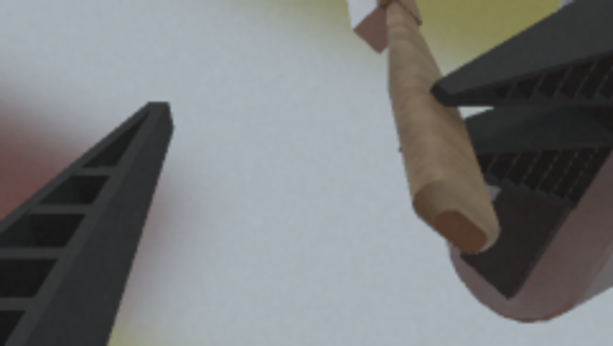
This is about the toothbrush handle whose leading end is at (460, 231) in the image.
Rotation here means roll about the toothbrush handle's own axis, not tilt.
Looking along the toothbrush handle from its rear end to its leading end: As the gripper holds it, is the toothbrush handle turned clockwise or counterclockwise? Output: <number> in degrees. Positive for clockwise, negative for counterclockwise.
-20
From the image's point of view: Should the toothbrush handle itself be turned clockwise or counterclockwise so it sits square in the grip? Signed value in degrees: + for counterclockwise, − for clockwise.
20
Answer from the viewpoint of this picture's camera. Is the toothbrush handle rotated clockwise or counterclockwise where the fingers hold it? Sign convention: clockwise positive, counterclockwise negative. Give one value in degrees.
20
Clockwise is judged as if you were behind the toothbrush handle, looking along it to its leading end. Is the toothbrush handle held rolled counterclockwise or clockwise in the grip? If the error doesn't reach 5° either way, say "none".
Counterclockwise
